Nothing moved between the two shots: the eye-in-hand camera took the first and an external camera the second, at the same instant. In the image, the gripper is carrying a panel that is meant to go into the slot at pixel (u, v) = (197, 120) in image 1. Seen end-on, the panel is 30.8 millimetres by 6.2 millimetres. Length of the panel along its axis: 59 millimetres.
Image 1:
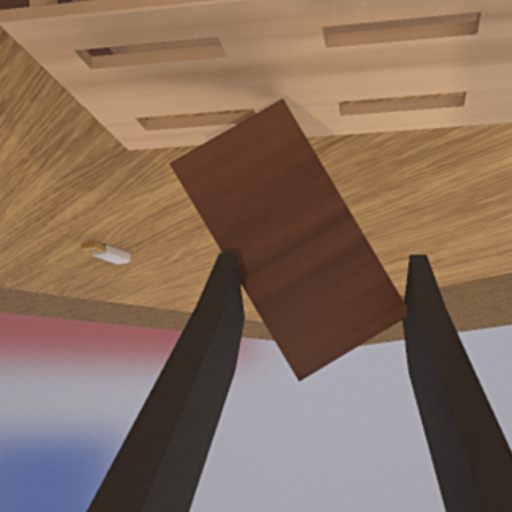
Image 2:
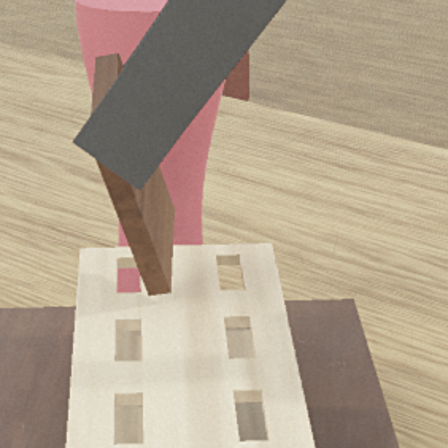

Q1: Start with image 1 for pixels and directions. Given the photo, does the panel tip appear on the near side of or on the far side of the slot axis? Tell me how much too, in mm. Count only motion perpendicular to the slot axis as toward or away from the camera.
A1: 12.6 mm to the near side

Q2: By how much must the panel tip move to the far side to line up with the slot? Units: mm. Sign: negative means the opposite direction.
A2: 12.6

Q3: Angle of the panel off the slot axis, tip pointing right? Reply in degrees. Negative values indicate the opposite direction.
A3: -32

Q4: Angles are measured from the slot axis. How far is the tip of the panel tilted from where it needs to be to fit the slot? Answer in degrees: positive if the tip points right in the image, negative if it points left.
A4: -32°

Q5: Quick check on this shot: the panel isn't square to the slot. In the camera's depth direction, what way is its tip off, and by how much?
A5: Toward the camera, 4°

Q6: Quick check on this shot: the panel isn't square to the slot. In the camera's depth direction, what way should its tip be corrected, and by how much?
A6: Away from the camera, 4°

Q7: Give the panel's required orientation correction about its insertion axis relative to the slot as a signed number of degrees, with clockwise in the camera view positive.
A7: -7°

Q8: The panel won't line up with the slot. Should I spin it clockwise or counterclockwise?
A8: Spin it 7° counterclockwise.

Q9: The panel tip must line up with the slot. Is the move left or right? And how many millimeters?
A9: 7.4 mm left

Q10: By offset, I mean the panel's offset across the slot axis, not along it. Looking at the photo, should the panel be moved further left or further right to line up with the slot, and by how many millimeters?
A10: Further left, 7.4 mm
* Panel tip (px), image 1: (227, 134)
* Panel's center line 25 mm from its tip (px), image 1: (281, 224)
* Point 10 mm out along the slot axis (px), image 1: (196, 155)
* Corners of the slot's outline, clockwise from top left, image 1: (134, 117), (253, 108), (259, 122), (146, 130)
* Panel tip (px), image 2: (162, 252)
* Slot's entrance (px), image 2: (128, 274)
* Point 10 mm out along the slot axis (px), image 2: (127, 240)
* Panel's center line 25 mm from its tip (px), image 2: (138, 189)
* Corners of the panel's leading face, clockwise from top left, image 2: (153, 212), (175, 209), (171, 293), (148, 296)
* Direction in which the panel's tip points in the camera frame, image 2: [0.27, 0.62, 0.73]
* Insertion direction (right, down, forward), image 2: [0.03, 0.94, 0.35]
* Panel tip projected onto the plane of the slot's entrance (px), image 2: (162, 286)
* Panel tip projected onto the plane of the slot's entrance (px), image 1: (228, 97)
